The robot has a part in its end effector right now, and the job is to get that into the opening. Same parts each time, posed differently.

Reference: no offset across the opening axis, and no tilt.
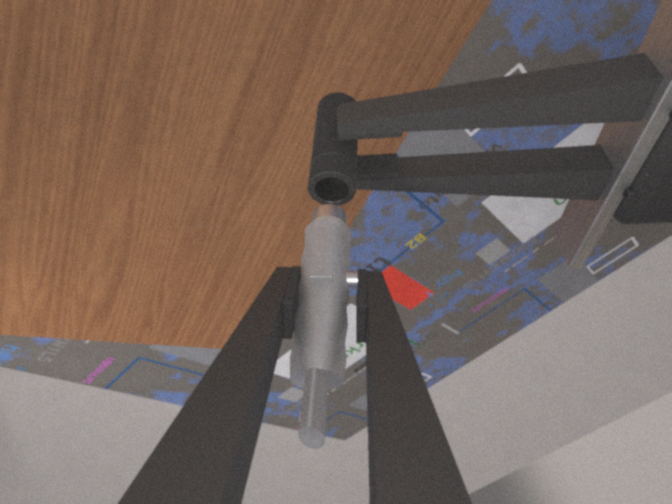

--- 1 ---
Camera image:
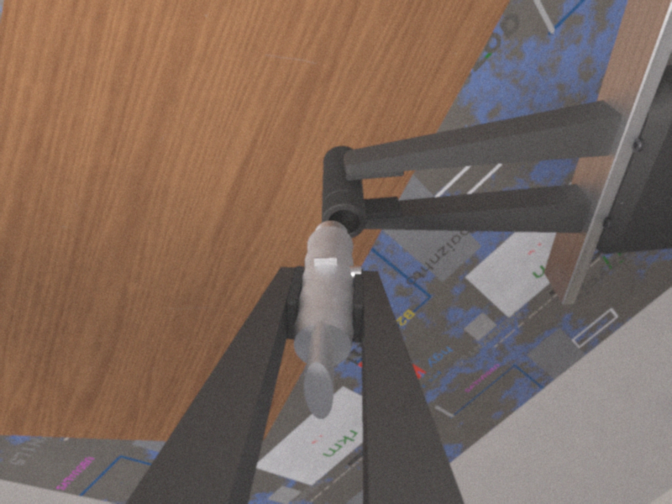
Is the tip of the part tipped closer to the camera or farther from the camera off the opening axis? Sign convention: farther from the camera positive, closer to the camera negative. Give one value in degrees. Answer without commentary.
10
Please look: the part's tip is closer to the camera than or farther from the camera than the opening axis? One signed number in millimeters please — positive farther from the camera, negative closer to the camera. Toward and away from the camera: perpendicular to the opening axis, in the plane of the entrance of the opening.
-5.6
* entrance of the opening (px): (343, 222)

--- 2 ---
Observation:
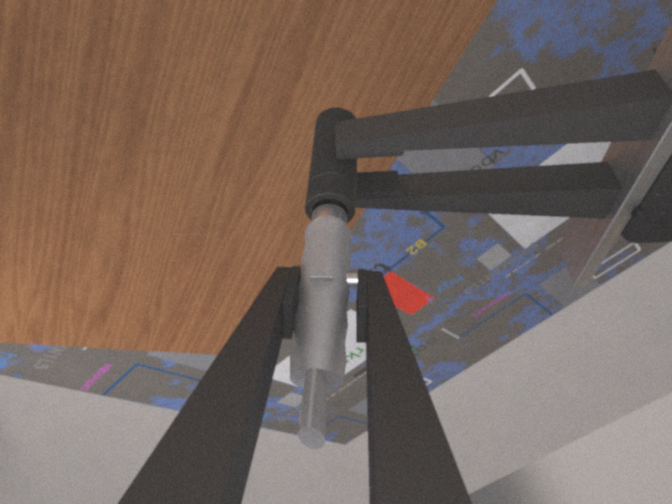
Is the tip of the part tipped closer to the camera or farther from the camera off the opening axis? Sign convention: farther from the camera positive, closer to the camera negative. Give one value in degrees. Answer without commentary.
0
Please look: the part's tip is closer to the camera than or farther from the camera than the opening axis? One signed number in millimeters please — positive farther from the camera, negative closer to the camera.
-0.1
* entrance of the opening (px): (330, 211)

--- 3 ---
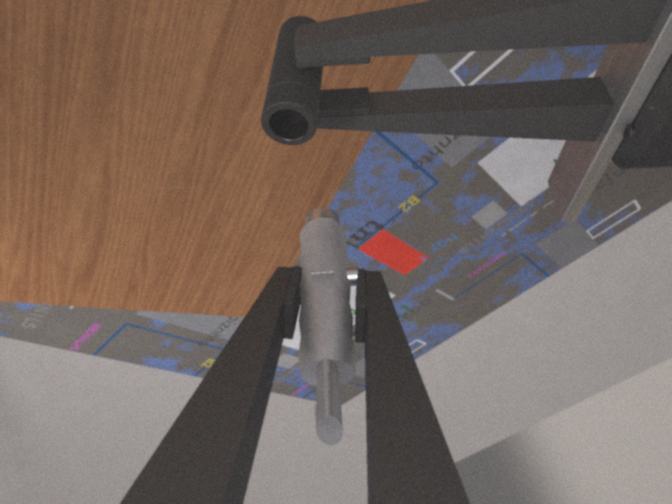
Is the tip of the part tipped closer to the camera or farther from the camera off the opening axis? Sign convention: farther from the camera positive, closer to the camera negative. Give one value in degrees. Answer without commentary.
9
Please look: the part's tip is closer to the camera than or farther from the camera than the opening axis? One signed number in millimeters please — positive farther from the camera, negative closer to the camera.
25.2
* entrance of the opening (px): (288, 125)

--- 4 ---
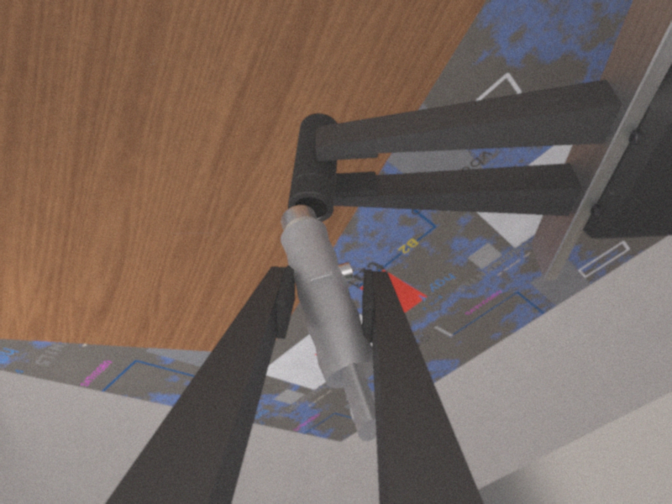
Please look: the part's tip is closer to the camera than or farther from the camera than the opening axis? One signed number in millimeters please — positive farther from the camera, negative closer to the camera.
-9.6
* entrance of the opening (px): (310, 208)

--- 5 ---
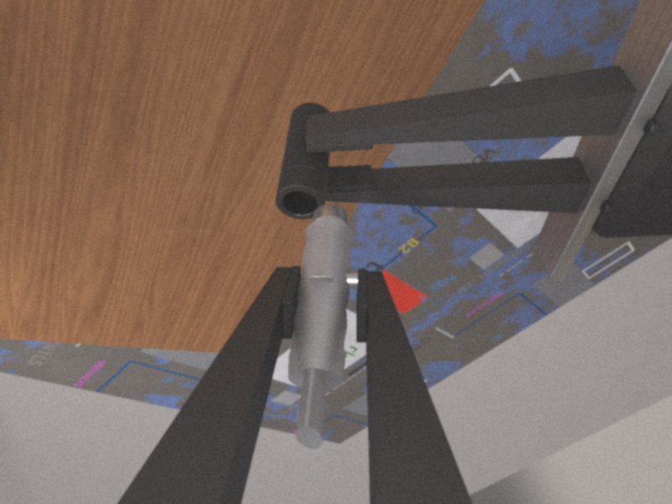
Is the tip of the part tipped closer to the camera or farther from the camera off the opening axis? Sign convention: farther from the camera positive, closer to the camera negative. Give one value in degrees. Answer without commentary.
0
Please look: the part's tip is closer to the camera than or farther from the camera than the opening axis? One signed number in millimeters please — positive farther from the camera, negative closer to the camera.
-1.6
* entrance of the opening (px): (299, 203)

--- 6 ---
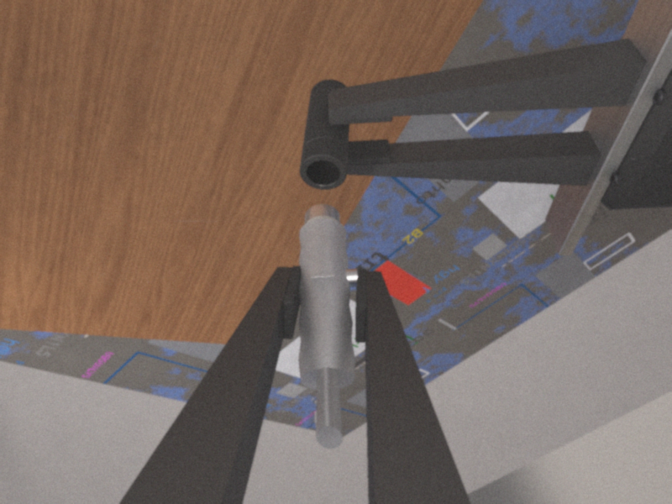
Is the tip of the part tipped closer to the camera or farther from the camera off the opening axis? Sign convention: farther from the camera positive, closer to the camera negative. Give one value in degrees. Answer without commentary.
1
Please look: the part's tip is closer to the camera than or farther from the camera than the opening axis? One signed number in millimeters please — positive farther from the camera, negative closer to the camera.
1.2
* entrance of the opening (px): (323, 173)

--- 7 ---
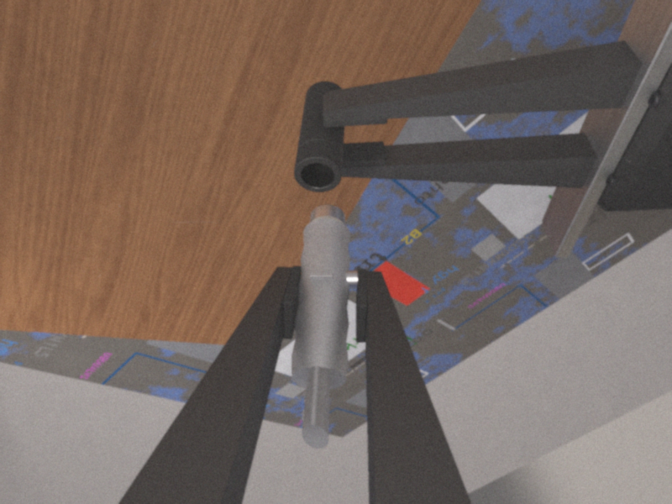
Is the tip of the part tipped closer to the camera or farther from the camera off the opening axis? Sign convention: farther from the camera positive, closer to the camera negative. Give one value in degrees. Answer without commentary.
1
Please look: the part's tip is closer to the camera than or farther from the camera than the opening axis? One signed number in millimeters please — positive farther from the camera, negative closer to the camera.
1.1
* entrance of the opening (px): (317, 176)
